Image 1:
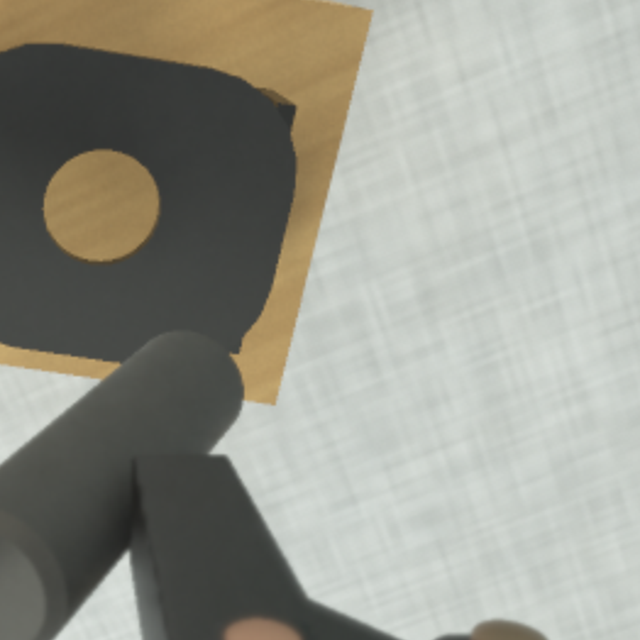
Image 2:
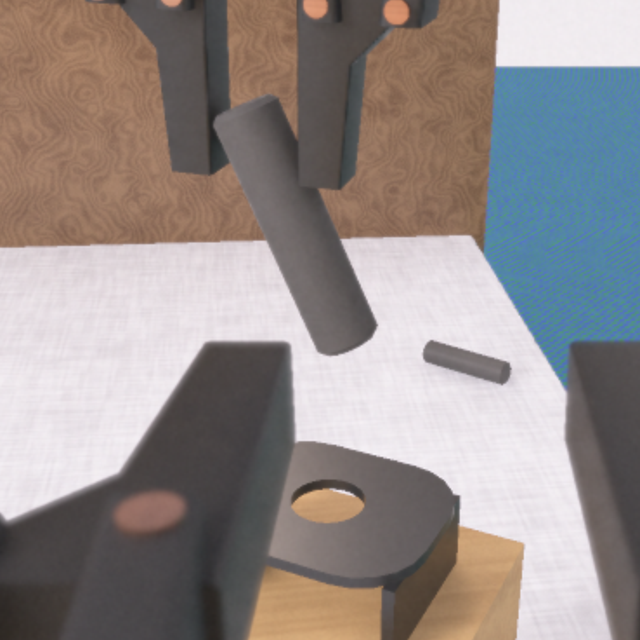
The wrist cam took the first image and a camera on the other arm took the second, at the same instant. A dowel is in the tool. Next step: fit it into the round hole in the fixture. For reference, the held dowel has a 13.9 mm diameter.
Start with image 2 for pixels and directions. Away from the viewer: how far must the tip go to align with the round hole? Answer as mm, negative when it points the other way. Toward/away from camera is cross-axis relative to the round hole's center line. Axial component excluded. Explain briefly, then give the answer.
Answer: Image 2: tip at (349, 342), round hole at (328, 500)
Image 1: tip at (189, 384), round hole at (101, 208)
Let g be the gap along the axis, d the offset away from image 2's camera, and s the offset to the right in image 2
s ≈ 4.5 mm
In image 2 it looks 32.1 mm out along the axis: 0.83 g + 0.56 d - 0.01 s = 32.1
In image 1 it looks 22.5 mm out along the axis: 0.22 g - 0.97 d - 0.04 s = 22.5
Solving: g = 47.3 mm, d = -12.7 mm
Answer: 12.7
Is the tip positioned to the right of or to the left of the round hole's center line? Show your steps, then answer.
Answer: Tip at (349, 342), round hole at (328, 500)
Gap along the axis ≈ 47.4 mm
Pushed straight in, it lands at (347, 532)
Its miss has a component of 19.5 px to the right
Scale that way ≈ 4.33 px/mm
Offset = 19.5 / 4.33 = 4.5 mm
Answer: right
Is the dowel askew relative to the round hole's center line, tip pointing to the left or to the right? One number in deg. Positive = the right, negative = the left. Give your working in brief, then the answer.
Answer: Tip at (349, 342)
50 mm back along its center line: (249, 120)
If it were straight, that would be at (352, 107)
The difference has a component of 104.2 px to the left
At about 5.17 px/mm, that's 104.2 / 5.17 = 20.2 mm
Its rear end leans asin(20.2 / 50) = 24° that way, so its tip points to the right
Answer: 24
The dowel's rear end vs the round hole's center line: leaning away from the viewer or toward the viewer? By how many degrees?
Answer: away, 9°
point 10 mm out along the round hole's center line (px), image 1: (105, 223)
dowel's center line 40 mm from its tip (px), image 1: (50, 522)
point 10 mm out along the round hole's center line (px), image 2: (328, 464)
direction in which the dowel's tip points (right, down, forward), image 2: [0.38, 0.89, 0.26]
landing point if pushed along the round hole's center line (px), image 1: (152, 275)
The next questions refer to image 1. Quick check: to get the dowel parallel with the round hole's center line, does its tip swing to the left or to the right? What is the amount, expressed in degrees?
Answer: left, 25°
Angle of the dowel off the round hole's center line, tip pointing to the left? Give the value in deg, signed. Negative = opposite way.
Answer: -25
